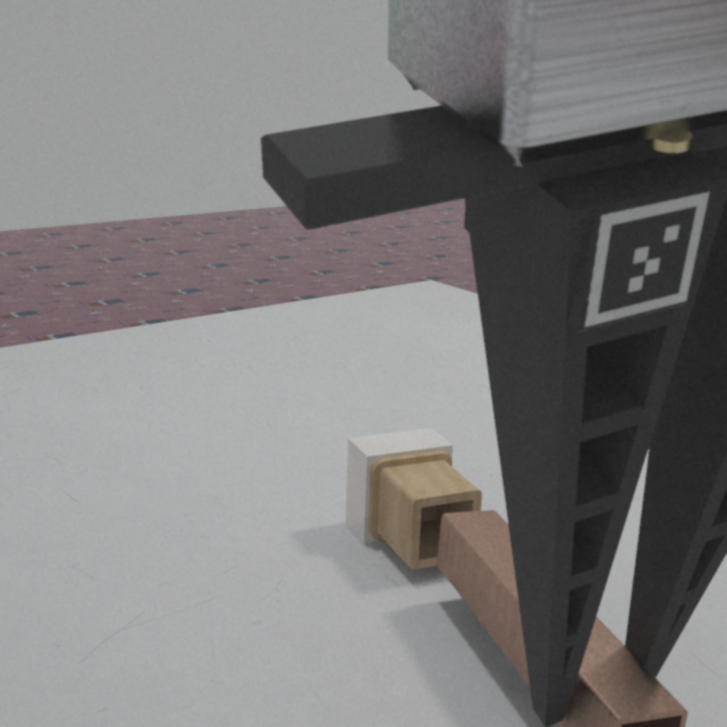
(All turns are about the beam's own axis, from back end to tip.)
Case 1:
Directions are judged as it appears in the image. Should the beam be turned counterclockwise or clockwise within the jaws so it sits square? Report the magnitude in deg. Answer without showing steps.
counterclockwise, 11.0 degrees

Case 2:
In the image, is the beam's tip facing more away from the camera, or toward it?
away

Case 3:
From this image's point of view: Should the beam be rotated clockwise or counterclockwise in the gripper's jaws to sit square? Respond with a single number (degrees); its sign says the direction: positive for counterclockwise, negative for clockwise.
11.0

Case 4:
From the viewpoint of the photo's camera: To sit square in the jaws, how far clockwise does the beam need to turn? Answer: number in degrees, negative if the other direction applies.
-11.0

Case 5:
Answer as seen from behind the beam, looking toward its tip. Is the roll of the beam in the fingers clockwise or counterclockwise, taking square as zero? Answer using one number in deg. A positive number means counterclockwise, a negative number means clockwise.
-11.0
